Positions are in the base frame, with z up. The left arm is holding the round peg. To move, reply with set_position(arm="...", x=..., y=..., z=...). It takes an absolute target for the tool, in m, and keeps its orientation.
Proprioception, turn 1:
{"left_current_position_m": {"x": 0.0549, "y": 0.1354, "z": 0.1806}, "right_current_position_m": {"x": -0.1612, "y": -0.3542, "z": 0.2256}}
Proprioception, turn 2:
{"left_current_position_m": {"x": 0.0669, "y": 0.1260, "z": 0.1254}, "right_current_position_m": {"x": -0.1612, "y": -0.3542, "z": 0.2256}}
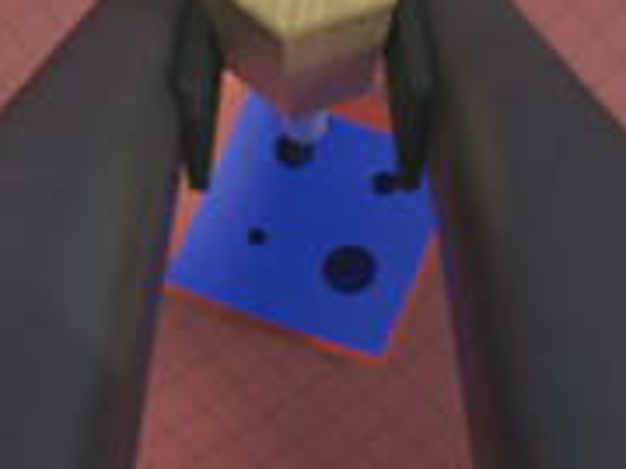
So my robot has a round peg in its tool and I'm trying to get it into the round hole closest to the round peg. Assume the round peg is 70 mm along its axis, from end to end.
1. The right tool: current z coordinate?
0.2256 m
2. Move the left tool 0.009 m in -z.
set_position(arm="left", x=0.0669, y=0.1260, z=0.1164)
